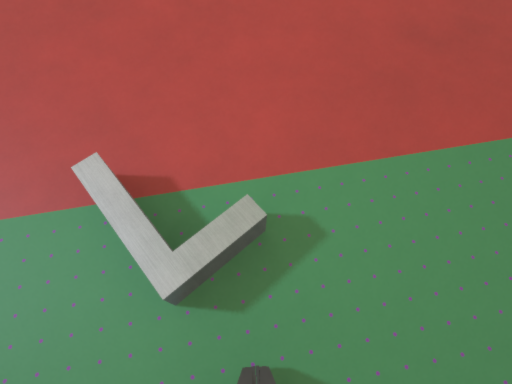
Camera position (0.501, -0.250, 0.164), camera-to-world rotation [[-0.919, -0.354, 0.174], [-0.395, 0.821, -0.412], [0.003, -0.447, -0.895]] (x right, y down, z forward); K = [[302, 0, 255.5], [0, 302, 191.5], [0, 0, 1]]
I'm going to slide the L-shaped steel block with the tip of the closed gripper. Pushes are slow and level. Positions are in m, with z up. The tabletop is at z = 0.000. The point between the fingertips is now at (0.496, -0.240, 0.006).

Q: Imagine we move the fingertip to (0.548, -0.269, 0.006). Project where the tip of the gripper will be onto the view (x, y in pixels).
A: (188, 265)

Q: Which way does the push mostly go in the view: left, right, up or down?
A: up

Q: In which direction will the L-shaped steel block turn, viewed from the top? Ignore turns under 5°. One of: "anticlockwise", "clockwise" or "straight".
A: straight

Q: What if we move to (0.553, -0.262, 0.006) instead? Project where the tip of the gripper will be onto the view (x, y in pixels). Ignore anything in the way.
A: (172, 275)
